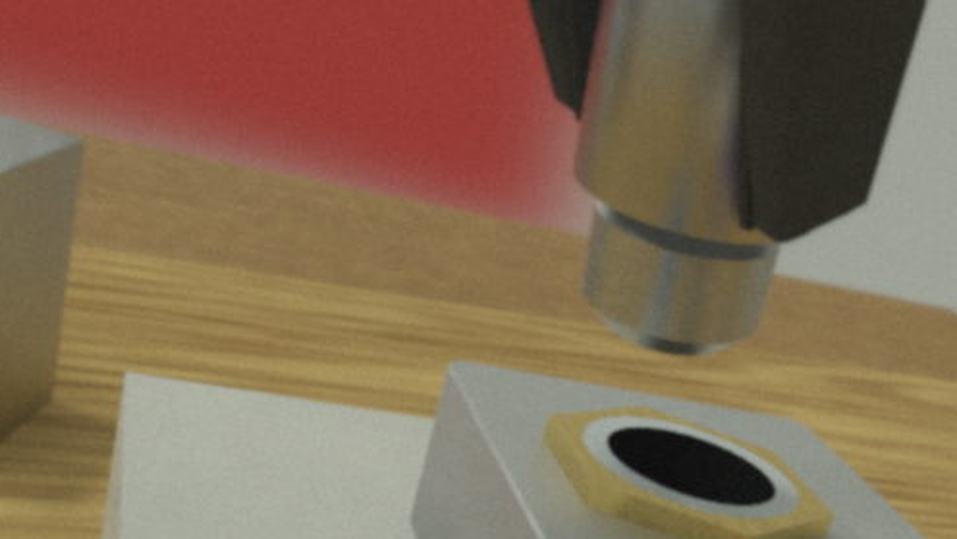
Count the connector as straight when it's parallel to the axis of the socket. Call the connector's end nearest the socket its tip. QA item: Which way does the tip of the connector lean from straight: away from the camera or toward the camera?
The tip leans 10° away from the camera.
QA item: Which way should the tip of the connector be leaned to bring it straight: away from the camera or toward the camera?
The tip should be leaned 10° toward the camera.
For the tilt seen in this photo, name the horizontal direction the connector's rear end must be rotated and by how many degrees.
Right, 4°
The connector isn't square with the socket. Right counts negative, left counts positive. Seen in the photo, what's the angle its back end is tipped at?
4°
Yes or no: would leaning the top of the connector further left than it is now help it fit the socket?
no
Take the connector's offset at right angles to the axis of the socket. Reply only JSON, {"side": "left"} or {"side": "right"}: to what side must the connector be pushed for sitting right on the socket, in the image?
{"side": "right"}
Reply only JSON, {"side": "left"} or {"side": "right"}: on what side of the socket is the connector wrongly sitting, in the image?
{"side": "left"}
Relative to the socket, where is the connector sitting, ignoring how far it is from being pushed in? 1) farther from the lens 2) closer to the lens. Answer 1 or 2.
2
